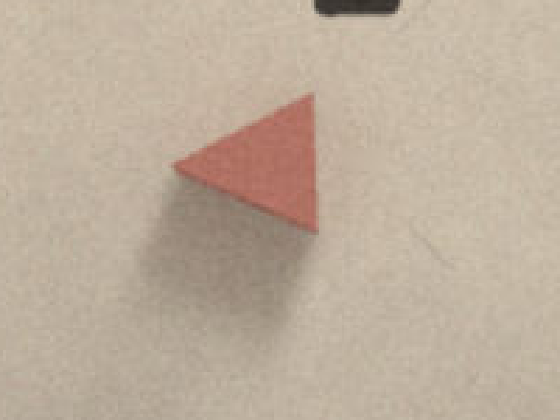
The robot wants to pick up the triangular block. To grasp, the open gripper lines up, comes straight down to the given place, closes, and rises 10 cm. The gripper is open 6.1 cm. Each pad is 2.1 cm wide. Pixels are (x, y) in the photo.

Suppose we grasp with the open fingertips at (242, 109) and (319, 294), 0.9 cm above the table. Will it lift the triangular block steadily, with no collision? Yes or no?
Yes
